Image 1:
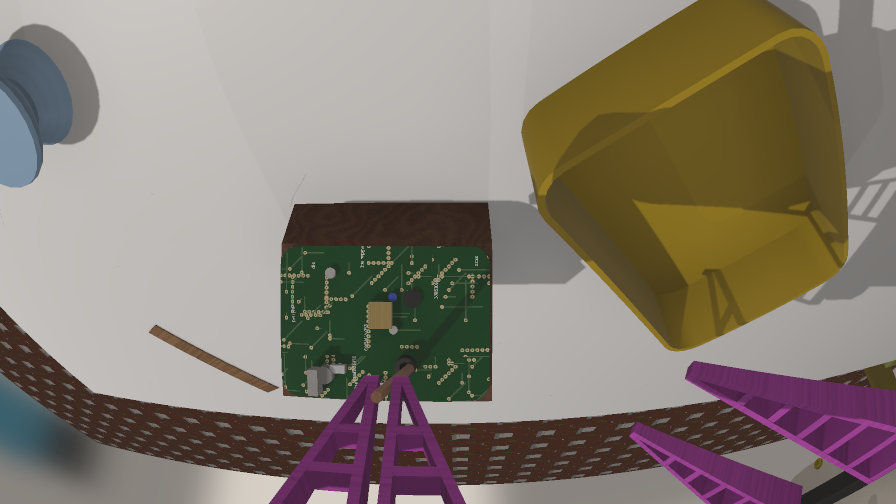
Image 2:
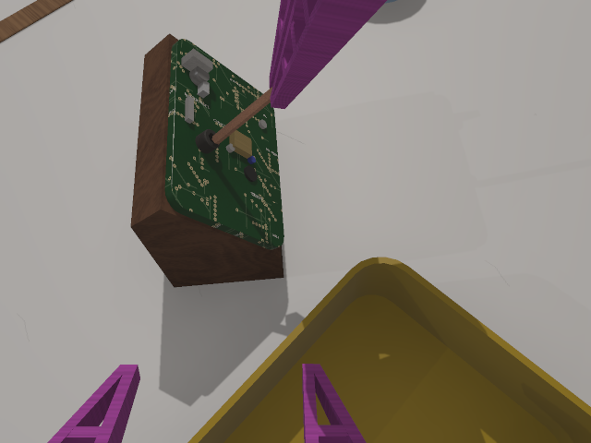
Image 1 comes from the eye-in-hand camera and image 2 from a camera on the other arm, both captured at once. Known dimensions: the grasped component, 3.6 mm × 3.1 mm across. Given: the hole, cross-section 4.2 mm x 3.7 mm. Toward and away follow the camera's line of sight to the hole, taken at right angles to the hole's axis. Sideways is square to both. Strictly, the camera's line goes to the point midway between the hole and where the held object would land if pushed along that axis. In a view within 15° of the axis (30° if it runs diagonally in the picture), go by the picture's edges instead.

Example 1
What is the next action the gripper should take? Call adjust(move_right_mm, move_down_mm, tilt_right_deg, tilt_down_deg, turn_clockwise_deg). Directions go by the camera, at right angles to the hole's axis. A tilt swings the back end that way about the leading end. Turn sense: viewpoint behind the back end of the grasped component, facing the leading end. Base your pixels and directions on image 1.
adjust(-1.7, 0.0, 8, 0, 16)
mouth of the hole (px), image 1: [404, 367]
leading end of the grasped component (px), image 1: [409, 368]
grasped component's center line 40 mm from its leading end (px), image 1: [377, 395]
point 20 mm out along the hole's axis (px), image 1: [399, 379]
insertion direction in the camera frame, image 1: [-0.02, 0.07, 1.00]
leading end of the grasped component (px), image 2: [215, 140]
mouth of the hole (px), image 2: [213, 138]
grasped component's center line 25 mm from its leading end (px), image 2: [264, 100]
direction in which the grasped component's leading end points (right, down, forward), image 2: [-0.74, 0.47, 0.47]
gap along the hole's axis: 1.1 mm
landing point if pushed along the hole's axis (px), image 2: [213, 141]
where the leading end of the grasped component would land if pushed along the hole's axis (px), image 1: [409, 367]

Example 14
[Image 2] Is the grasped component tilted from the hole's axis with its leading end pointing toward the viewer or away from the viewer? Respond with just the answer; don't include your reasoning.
toward
